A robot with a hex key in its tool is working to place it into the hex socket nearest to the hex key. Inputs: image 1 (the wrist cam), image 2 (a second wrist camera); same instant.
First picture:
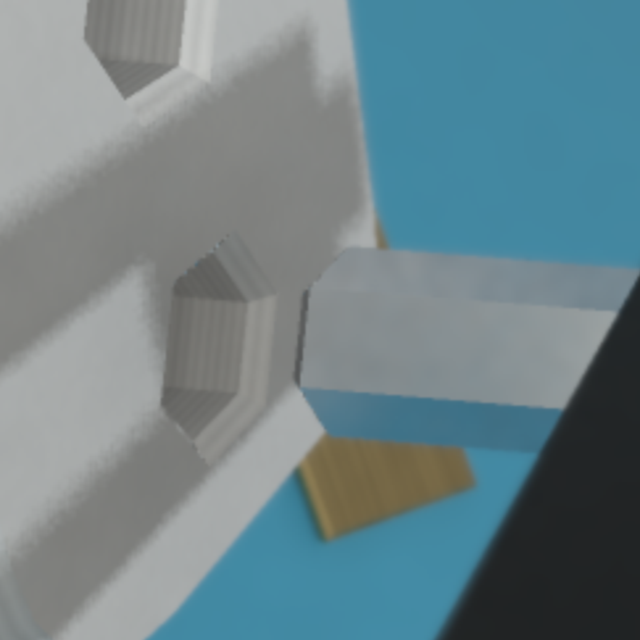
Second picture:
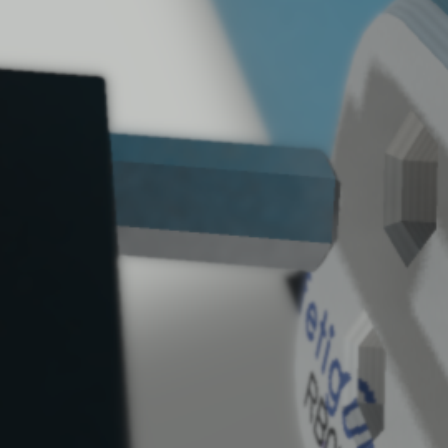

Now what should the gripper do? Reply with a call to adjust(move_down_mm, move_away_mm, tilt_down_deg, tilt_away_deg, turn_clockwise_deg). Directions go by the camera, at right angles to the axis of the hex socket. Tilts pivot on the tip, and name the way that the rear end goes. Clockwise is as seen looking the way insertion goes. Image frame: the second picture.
adjust(-2.1, 0.2, 1, -1, -1)
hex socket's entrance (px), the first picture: (222, 347)
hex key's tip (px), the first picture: (328, 339)
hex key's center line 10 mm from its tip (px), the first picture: (521, 355)
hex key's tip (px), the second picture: (325, 210)
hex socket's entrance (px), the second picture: (408, 188)
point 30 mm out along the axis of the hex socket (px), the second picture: (27, 167)
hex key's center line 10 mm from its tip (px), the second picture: (197, 200)
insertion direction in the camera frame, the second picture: [1.00, 0.05, -0.02]
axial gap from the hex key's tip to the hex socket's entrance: 6.5 mm
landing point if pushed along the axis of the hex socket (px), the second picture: (409, 215)
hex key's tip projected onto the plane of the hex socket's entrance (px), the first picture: (205, 328)
